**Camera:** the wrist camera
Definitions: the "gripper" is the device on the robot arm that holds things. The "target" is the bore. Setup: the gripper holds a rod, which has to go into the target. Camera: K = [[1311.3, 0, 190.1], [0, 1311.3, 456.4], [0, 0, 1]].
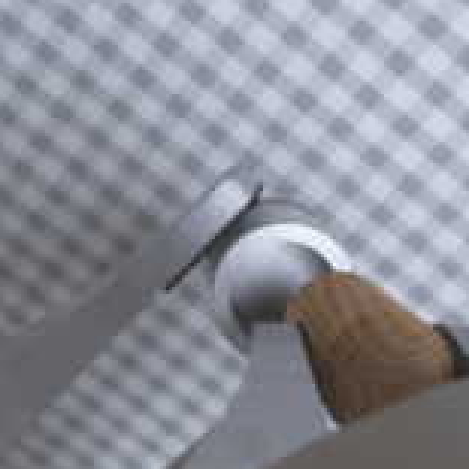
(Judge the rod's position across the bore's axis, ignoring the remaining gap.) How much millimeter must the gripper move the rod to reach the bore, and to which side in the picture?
6 mm to the left
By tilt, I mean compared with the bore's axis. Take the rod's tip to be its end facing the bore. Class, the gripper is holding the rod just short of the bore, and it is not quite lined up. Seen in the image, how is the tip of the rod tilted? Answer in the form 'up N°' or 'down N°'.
down 3°
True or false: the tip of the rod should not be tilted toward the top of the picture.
False
